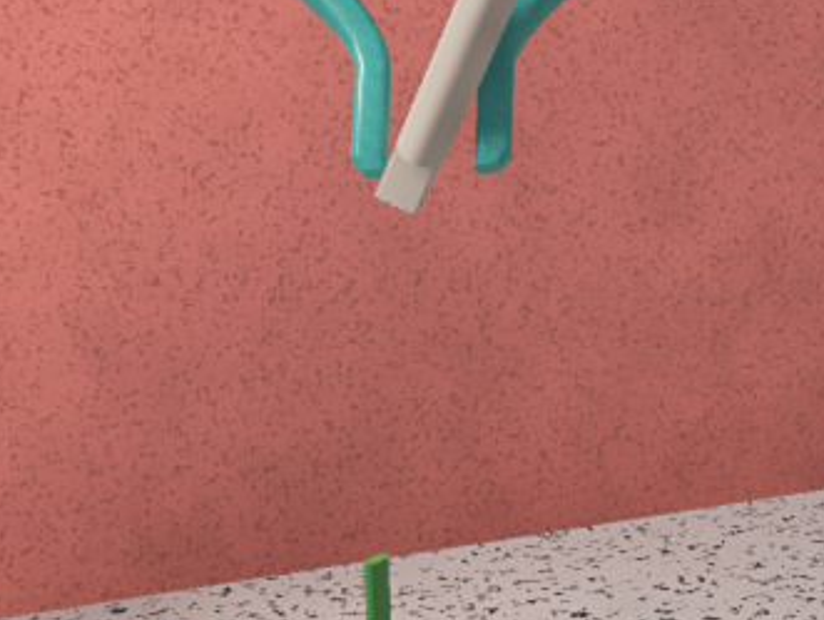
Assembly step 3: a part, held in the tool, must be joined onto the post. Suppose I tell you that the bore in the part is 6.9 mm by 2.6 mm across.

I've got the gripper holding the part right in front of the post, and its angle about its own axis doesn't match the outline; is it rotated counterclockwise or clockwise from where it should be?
It's rotated 22° counterclockwise from where it should be.

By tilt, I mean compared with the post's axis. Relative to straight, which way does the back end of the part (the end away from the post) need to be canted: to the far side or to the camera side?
Far side

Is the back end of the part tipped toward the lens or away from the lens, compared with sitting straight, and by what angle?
Toward the lens, 20°

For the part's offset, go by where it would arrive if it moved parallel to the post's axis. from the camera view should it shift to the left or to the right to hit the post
to the left

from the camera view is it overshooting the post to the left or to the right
to the right

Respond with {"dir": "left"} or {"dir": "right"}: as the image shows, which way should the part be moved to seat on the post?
{"dir": "left"}

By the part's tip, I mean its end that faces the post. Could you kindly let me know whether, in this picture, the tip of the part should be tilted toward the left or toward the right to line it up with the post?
The tip should be tilted toward the right.

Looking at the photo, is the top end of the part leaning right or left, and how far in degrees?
Right, 24°

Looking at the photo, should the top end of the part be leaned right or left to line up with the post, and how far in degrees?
Left, 24°

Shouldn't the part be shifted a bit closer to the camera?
No
